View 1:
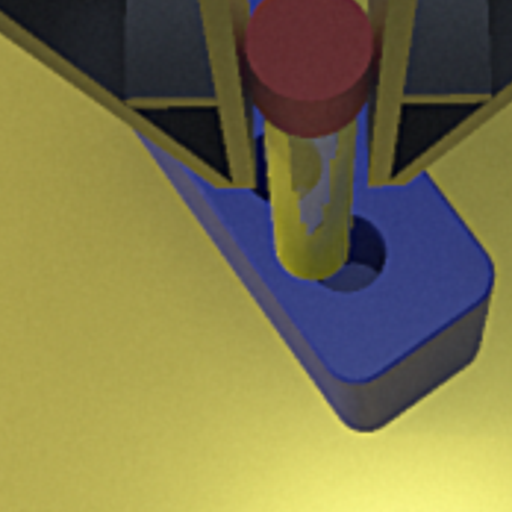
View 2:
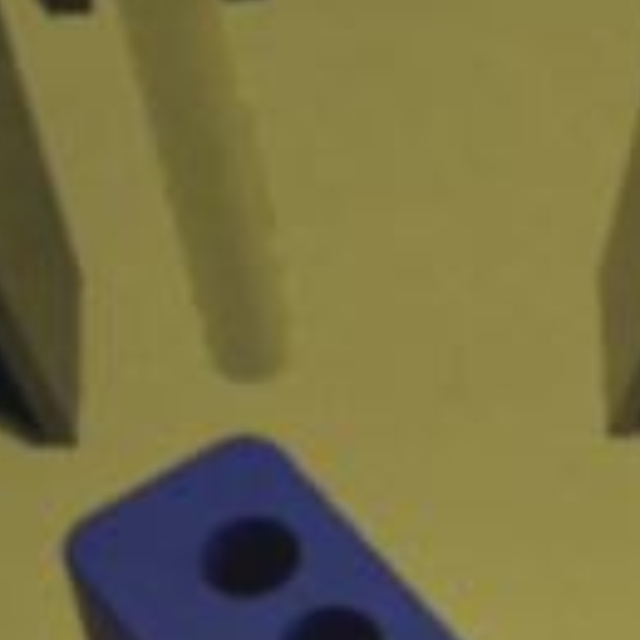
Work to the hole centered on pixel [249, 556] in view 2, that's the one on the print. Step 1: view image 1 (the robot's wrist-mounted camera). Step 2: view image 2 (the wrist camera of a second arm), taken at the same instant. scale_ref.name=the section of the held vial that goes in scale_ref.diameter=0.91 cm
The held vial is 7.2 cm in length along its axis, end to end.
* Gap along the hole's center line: 26.8 mm
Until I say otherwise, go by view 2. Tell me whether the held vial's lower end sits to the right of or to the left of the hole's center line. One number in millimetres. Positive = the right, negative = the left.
4.1
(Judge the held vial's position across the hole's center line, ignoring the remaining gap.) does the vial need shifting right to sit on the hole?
no
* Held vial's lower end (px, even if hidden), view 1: (312,246)
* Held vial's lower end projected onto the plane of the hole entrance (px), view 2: (281,517)
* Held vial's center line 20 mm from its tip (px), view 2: (222,213)
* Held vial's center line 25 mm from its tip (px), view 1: (311,190)
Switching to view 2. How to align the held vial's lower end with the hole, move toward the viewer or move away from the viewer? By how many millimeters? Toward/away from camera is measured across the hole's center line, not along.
4.6 mm toward
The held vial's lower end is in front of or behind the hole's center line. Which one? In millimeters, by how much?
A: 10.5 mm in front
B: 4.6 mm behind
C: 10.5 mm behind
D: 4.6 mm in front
B
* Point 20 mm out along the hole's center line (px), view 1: (341,218)
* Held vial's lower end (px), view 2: (255,352)
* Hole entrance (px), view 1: (346,253)
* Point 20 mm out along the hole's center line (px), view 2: (228,437)
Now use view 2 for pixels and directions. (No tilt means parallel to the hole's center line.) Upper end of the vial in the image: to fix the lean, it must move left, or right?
right
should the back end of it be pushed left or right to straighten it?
right
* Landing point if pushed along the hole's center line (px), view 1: (322,290)
